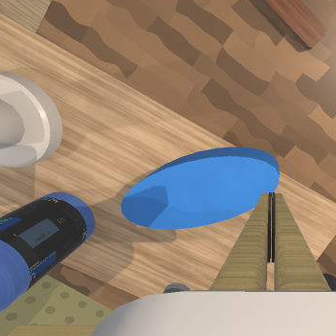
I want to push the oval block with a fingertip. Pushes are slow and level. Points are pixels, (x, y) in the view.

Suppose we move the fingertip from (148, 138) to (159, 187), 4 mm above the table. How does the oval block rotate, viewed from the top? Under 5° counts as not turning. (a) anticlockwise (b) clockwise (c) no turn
a
